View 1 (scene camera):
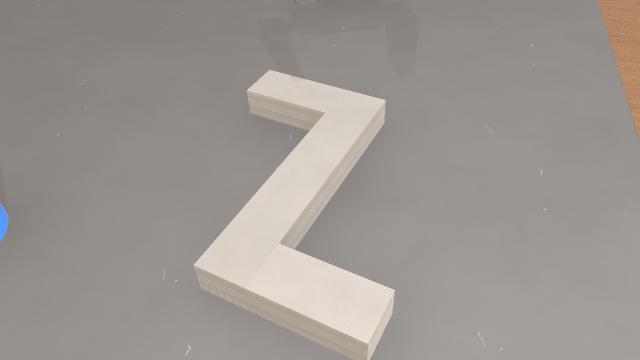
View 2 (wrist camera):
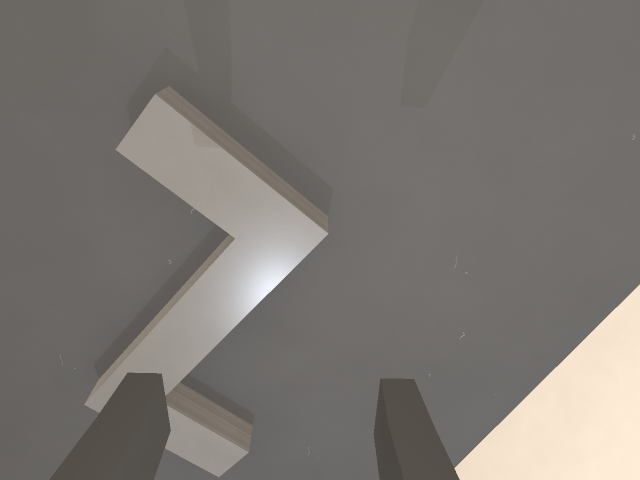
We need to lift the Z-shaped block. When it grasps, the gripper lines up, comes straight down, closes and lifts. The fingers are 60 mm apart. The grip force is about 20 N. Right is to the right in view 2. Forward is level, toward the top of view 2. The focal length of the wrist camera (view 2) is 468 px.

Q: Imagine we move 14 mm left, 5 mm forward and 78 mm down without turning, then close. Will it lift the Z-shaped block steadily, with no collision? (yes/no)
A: no

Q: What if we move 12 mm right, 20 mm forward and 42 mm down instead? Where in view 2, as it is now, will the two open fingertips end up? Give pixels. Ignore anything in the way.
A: [228, 266] and [401, 271]

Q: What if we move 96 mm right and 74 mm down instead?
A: [442, 269] and [581, 273]

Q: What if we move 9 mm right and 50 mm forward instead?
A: [174, 249] and [426, 256]
